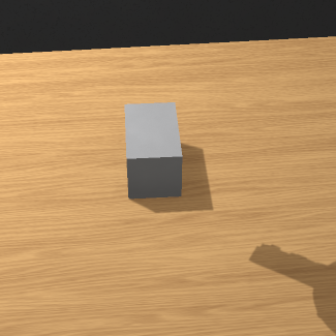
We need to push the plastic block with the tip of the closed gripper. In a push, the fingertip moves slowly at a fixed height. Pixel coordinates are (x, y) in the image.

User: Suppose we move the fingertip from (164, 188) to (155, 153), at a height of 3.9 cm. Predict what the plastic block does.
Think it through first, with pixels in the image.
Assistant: In the image, it goes mostly up.
The center of mass is at (152, 149). Projected to the push's height, it's at (152, 135).
The push's line passes through the center of mass.
Pushing up, through the center of mass, slides it with almost no turn.
Answer: It slides along with almost no turn.
